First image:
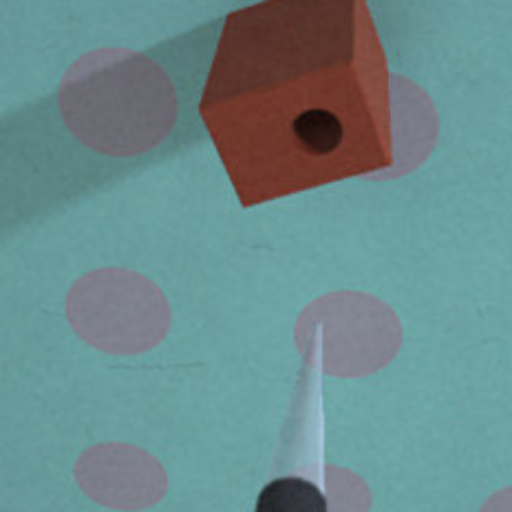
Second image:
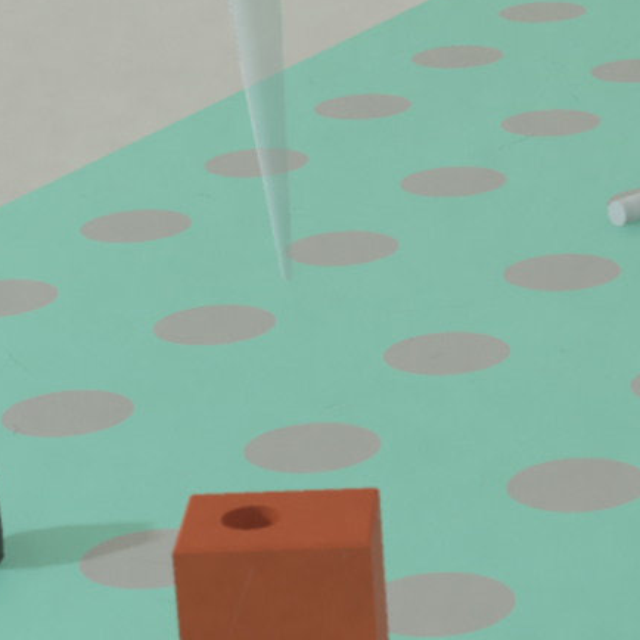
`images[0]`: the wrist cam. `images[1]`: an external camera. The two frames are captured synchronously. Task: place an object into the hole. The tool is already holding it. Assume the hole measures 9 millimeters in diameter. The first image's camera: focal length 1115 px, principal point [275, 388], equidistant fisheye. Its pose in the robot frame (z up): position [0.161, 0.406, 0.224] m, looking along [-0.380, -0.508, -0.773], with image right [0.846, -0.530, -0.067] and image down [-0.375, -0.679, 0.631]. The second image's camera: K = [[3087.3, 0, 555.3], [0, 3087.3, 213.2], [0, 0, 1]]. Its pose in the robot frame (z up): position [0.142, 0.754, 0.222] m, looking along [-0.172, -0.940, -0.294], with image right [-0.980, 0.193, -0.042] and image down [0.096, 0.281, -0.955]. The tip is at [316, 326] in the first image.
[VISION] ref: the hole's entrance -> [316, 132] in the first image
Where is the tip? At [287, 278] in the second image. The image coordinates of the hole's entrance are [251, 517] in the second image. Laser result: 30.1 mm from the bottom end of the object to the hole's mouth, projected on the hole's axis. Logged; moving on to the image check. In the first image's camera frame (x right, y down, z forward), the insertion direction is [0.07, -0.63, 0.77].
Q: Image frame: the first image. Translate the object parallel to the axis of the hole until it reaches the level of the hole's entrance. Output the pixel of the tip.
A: [322, 229]
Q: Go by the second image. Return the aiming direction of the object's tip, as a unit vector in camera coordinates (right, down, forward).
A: [0.07, 0.90, 0.43]
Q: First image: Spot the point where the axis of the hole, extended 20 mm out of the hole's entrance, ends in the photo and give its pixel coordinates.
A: [312, 187]
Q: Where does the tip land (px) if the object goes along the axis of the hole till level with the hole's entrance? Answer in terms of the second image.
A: [301, 467]
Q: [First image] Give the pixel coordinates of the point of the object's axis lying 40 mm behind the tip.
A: [297, 467]
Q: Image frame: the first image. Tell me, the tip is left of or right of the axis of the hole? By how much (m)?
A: Right, 0.0023 m
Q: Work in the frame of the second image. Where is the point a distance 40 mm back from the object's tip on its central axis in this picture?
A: [257, 29]
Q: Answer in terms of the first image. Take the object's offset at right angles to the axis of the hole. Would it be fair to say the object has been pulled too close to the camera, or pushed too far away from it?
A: pushed
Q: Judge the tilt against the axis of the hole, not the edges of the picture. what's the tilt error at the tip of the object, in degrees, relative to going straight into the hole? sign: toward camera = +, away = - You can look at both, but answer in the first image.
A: -8°
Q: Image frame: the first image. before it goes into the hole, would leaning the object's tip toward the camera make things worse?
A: no
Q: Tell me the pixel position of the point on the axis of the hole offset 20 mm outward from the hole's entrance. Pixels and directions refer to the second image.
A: [241, 388]
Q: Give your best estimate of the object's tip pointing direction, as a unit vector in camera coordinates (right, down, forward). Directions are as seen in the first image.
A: [0.09, -0.51, 0.86]
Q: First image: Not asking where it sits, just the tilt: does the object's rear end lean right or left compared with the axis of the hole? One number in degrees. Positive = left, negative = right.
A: 2
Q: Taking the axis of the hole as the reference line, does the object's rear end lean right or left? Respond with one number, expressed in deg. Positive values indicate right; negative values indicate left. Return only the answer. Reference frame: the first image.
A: -2
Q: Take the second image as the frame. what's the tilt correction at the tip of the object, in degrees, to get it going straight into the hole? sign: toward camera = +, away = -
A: +8°
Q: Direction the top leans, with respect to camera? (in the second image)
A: Toward the camera.
